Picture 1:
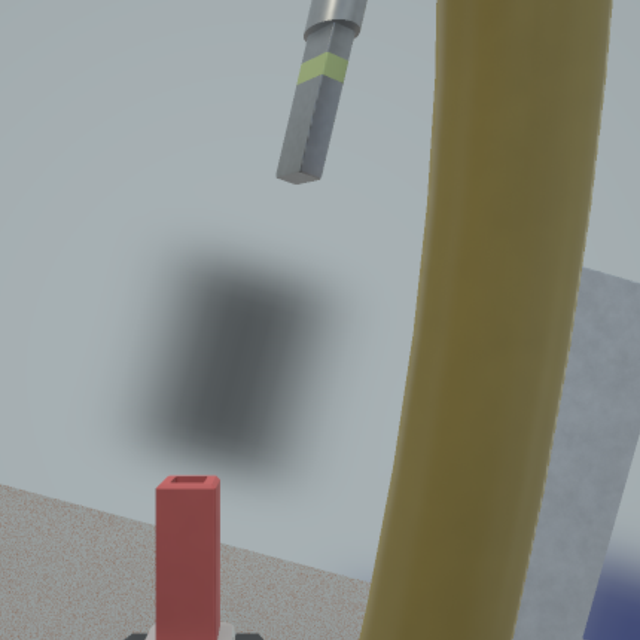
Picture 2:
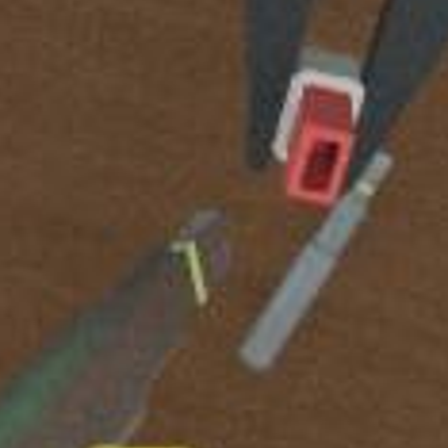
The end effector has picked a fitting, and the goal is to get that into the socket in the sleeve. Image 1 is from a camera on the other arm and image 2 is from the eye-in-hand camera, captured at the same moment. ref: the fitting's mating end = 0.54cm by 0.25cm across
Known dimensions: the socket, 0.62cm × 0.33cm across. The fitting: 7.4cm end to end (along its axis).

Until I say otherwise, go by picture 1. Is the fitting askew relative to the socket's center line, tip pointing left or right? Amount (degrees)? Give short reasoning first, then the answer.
Tip at (297, 178)
10 mm back along its center line: (320, 80)
If it were straight, that would be at (297, 78)
The difference has a component of 22.6 px right
At about 10.04 px/mm, that's 22.6 / 10.04 = 2.3 mm
Its rear end leans asin(2.3 / 10) = 13° that way, so its tip points left
Answer: left, 13°

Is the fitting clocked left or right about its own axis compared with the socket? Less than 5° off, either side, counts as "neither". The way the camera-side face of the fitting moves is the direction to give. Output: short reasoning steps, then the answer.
Across its tip, its midline runs from (286, 174) to (308, 182)
Matched to the socket, that would run from (285, 175) to (310, 181)
So it's rolled about 27° right
Answer: right
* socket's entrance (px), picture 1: (189, 479)
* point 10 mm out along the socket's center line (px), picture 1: (189, 379)
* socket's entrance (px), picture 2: (319, 166)
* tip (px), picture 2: (215, 237)
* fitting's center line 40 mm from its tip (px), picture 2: (67, 413)
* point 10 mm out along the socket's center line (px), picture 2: (321, 198)
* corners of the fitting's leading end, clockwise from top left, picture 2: (196, 212), (222, 208), (233, 263), (208, 266)
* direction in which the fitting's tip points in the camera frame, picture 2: [0.37, -0.44, 0.82]
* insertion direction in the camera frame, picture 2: [0.16, -0.51, 0.84]
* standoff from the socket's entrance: 30.0 mm
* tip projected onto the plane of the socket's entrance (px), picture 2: (228, 135)
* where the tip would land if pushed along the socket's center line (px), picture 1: (297, 480)

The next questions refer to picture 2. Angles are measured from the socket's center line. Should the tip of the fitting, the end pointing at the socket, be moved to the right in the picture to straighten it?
No
